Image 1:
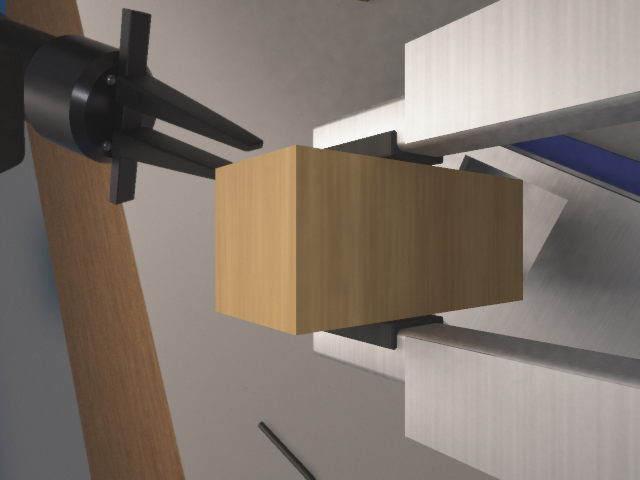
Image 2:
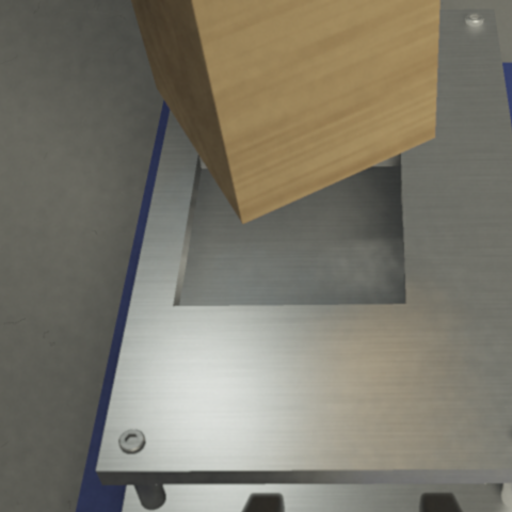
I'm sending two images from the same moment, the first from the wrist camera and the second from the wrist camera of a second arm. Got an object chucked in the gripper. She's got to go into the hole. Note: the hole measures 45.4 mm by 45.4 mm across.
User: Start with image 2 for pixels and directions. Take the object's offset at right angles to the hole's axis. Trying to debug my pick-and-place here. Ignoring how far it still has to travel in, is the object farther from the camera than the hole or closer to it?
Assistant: Farther
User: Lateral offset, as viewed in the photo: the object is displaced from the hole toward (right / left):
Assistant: Right
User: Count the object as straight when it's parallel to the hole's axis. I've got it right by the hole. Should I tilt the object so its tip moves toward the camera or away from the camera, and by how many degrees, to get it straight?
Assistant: Tip toward the camera, 7°
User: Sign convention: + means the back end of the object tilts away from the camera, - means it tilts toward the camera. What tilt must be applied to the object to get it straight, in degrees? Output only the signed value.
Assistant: +7
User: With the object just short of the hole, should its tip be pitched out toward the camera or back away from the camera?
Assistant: Out toward the camera
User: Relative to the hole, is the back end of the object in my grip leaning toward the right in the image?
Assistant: No
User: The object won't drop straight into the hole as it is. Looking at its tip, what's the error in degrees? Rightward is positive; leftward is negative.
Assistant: +2°
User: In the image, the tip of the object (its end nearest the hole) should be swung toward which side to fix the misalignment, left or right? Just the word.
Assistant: left
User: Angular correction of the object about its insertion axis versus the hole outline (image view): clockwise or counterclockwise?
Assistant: clockwise
